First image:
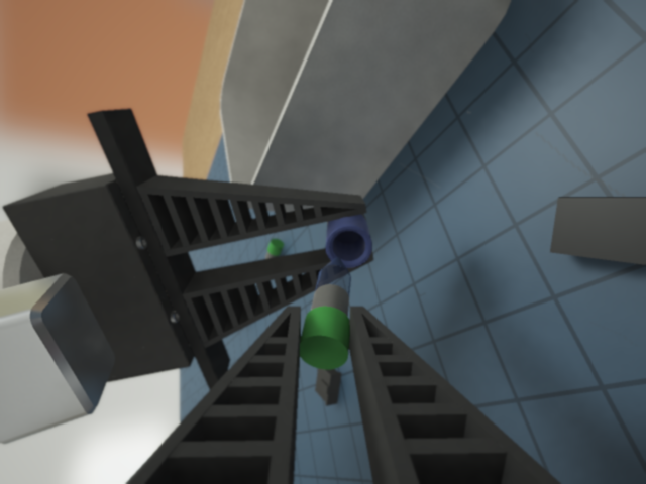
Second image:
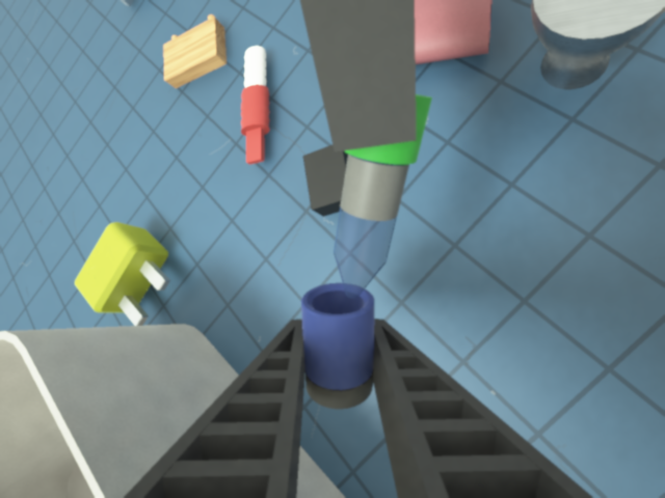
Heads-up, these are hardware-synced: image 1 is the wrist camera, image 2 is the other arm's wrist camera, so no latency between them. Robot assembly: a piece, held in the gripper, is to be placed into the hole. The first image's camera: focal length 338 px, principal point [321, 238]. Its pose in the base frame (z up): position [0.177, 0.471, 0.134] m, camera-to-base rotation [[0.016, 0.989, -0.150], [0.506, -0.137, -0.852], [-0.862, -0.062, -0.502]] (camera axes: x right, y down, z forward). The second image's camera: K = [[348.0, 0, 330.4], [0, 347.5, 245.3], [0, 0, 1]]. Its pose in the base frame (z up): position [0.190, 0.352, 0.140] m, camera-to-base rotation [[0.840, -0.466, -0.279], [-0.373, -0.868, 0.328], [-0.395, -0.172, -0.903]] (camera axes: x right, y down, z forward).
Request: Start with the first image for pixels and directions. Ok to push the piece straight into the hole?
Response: No. Swing the piece's back end 6° right and 10° toward the camera, pivoting on its tip. Shift the piece 5 mm right and 4 mm toward the camera. Then guide it straight in.
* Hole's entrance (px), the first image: [349, 247]
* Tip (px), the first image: [337, 260]
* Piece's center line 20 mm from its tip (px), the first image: [331, 297]
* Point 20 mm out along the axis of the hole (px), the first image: [351, 272]
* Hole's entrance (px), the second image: [337, 298]
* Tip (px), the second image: [352, 294]
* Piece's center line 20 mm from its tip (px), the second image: [368, 211]
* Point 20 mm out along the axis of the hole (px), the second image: [336, 217]
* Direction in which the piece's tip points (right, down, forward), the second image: [-0.13, 0.89, 0.45]
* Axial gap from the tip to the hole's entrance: 3 mm
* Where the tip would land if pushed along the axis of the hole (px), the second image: [352, 308]
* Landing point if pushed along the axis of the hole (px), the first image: [337, 256]
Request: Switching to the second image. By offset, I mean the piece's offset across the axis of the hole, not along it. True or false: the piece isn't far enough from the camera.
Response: True
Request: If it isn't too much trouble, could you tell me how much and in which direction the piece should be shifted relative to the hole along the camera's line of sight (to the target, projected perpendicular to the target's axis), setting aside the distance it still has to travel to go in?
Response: 5 mm away from the camera
